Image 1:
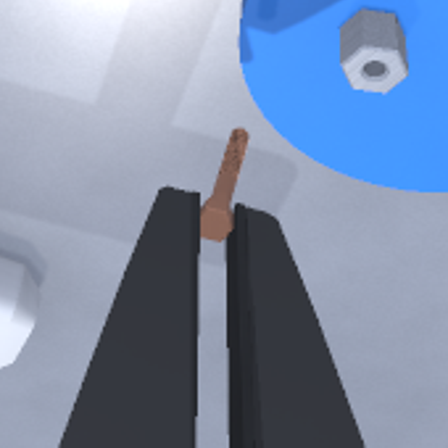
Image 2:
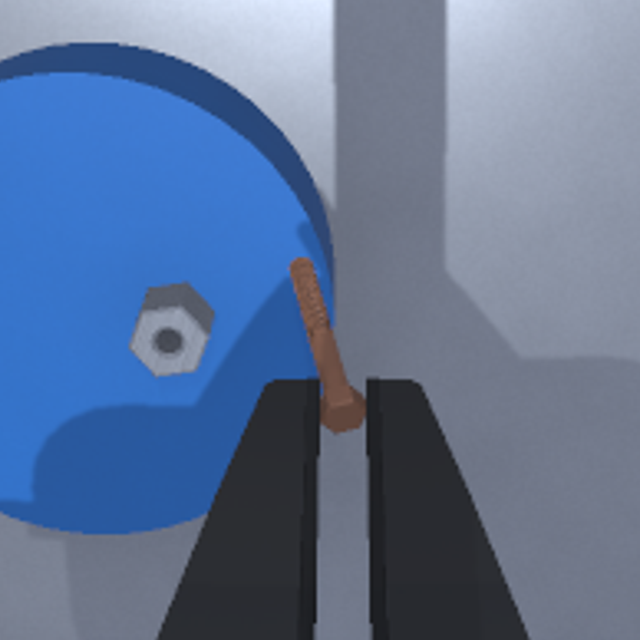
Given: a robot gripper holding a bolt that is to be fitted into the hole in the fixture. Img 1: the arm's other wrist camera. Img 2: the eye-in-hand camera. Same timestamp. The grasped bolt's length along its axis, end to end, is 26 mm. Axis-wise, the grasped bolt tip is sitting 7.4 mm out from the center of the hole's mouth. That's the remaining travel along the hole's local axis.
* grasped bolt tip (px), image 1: (240, 136)
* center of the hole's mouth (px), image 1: (374, 71)
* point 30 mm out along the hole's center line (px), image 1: (385, 232)
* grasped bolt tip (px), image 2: (300, 265)
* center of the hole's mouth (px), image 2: (168, 343)
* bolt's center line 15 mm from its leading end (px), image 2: (324, 348)
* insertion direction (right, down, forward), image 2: [0.00, -0.17, 0.99]
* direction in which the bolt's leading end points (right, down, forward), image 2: [-0.20, -0.47, 0.86]
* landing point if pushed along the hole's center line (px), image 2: (302, 244)
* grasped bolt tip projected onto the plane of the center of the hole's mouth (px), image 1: (242, 100)
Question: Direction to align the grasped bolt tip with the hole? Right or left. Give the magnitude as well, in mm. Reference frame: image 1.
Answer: 20.9 mm right
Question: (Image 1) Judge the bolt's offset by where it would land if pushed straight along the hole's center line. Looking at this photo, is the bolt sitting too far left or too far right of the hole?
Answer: It's sitting too far left.
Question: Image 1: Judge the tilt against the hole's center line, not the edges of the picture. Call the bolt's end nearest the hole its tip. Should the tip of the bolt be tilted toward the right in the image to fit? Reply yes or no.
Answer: no
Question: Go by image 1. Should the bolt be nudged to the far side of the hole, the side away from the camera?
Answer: No
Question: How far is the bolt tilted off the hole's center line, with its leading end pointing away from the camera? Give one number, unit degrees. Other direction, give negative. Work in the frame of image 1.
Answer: 21
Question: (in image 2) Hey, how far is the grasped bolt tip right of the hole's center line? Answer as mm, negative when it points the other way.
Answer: 14.5
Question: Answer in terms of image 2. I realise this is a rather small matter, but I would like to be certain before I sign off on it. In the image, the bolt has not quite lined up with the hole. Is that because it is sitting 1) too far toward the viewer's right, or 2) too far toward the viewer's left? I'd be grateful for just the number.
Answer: 1
